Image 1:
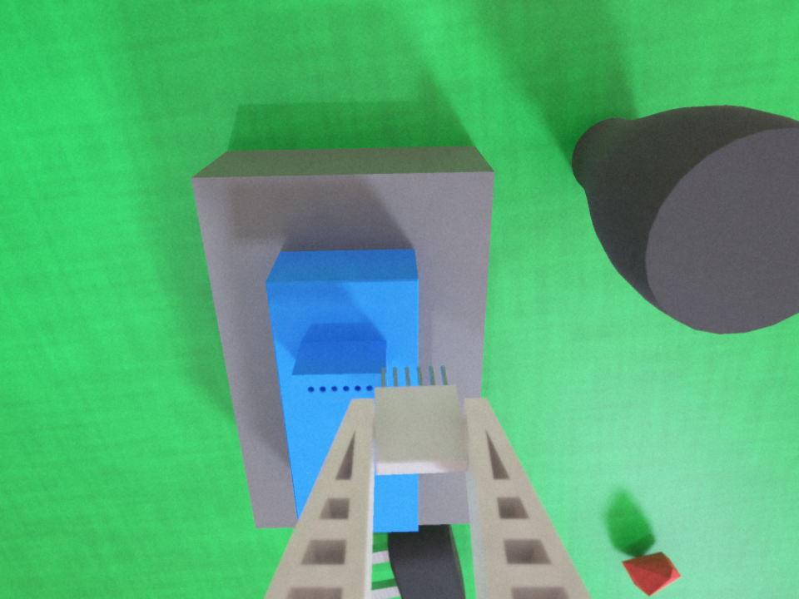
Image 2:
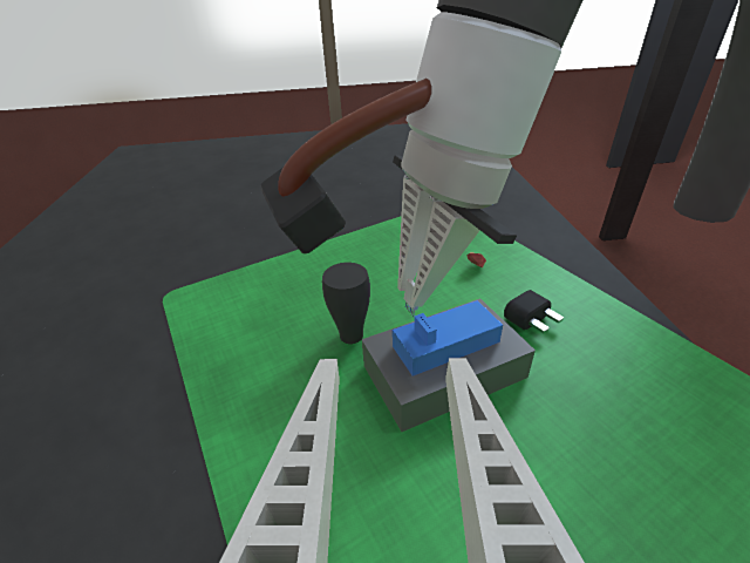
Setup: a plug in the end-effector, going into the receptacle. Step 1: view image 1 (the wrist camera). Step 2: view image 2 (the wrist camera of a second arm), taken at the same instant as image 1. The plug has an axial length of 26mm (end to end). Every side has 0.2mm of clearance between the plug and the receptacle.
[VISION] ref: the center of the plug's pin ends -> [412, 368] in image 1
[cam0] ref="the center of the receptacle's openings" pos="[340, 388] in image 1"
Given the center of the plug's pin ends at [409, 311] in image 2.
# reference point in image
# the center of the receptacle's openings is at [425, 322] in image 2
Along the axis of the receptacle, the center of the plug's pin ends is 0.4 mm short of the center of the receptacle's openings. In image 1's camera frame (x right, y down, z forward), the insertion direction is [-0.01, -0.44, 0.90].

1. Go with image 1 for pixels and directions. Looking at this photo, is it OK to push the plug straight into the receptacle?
No. Swing the plug's rear end 9° towards the camera, pivoting on its tip. Move the plug 15.5 mm left and 6.2 mm away from the camera. Then slide it straight in.
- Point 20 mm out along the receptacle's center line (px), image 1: [331, 453]
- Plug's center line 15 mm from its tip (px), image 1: [417, 421]
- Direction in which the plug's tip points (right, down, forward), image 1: [-0.04, -0.57, 0.82]
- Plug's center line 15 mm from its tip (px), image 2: [411, 295]
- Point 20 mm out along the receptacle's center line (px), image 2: [426, 301]
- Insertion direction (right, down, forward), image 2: [0.04, 0.80, 0.60]
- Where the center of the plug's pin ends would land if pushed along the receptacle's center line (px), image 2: [409, 312]
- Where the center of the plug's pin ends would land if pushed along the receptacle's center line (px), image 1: [412, 367]
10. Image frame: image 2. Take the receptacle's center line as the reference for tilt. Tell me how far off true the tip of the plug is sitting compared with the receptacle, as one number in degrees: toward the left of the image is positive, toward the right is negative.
7°
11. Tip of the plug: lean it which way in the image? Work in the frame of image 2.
Right
